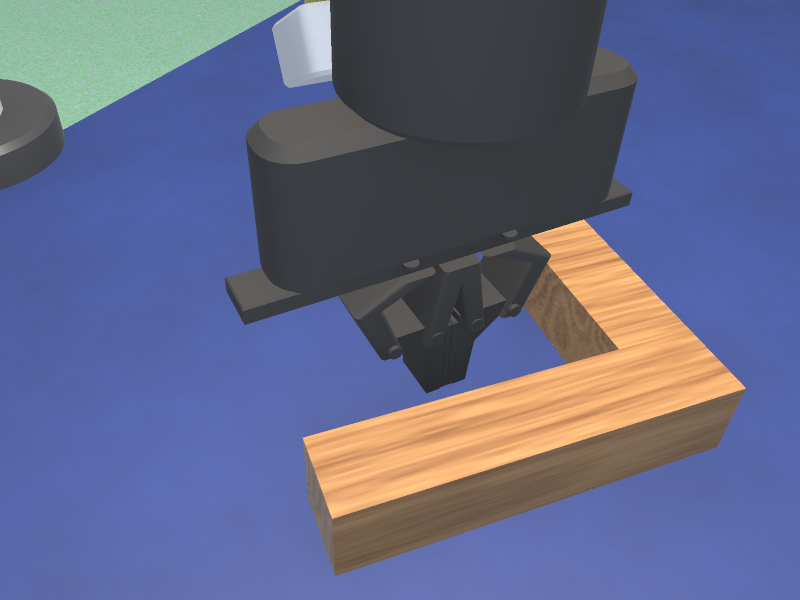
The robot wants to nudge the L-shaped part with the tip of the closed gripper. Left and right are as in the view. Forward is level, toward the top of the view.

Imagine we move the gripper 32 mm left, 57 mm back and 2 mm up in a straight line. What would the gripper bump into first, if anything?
The L-shaped part
